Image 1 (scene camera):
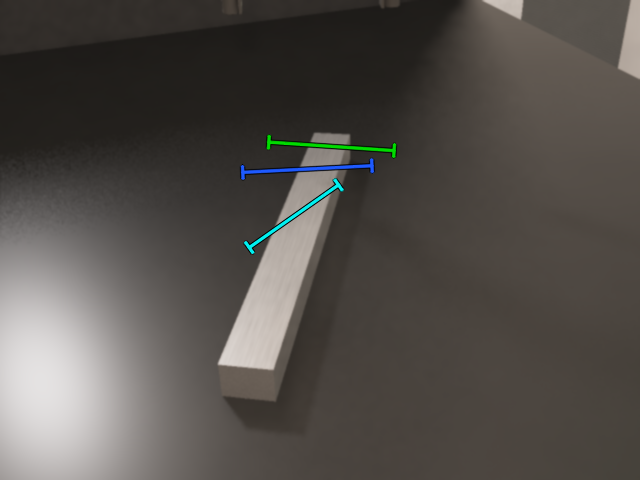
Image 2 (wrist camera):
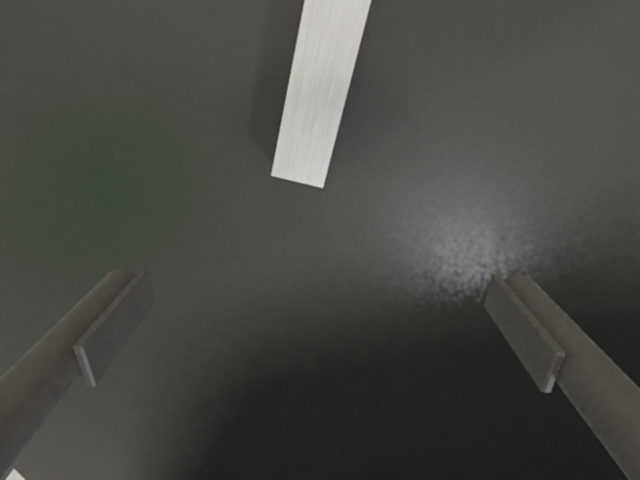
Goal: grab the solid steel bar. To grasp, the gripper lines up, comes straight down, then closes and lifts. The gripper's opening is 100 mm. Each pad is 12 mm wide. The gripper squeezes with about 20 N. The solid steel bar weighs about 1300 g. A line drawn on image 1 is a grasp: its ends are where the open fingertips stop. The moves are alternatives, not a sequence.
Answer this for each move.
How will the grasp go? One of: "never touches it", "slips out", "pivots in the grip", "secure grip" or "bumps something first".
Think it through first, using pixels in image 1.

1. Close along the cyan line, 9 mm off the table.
Open fingertips: (249, 247) and (338, 184)
Way in: a finger hits the solid steel bar at (333, 167).
Answer: bumps something first

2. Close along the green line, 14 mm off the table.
Open fingertips: (268, 142) and (394, 150)
Way in: clear.
The fingers overlap it by 7 mm from their tips.
Width at the pads: 28 mm
Once gripped, the pads press on it head-on.
Weight: about 1300 g
Center of mass: (299, 237), 129 mm horizontally from the middle of where it's gripped
That's more twist than the pads can resist.
Answer: pivots in the grip
